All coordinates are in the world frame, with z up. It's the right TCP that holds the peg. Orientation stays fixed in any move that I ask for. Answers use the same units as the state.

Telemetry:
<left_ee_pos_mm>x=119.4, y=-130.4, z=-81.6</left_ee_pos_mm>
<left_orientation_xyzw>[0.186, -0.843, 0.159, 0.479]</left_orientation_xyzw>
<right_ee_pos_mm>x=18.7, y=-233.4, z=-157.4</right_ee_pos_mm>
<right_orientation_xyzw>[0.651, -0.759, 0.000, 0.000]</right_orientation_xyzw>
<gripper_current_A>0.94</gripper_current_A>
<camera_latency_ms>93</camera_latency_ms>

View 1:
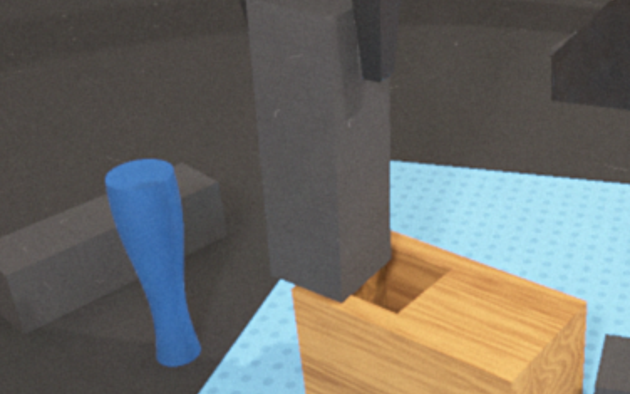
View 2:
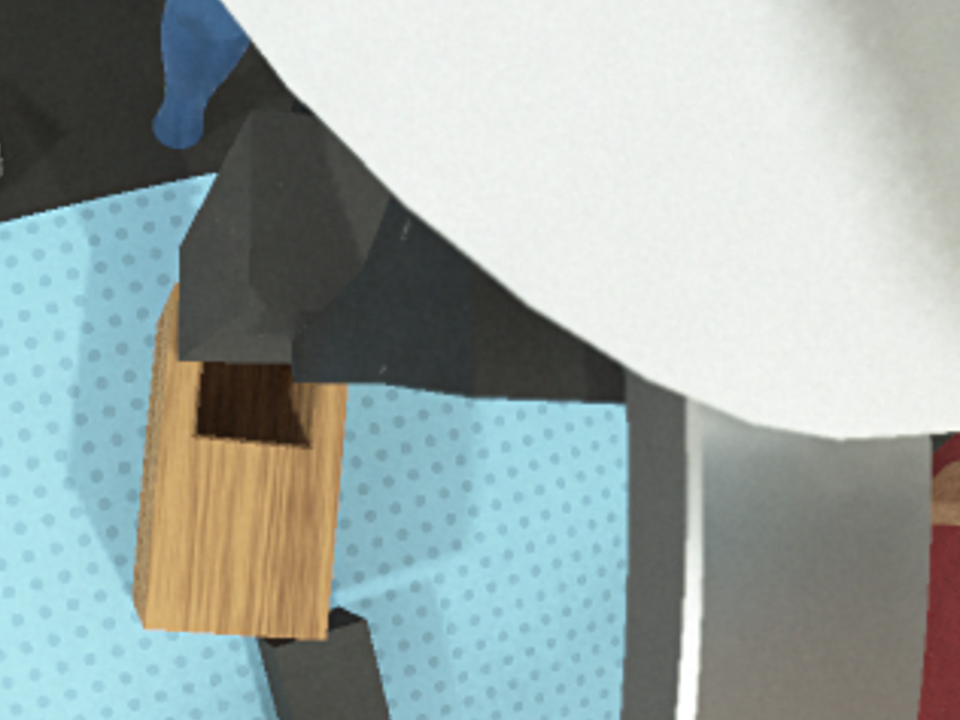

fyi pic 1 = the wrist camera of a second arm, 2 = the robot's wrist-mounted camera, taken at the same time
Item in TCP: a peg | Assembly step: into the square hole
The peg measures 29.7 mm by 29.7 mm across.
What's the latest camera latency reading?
93 ms
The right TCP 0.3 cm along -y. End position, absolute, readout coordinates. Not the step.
x=18.7, y=-236.4, z=-157.4
